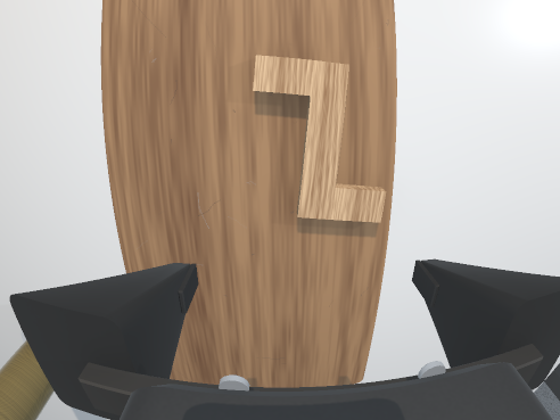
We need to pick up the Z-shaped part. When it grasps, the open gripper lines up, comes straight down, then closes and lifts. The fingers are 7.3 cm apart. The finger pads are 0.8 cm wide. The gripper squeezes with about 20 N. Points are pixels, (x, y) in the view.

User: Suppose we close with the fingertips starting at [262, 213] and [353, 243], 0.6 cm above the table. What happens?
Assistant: The fingers miss it, and close on air.
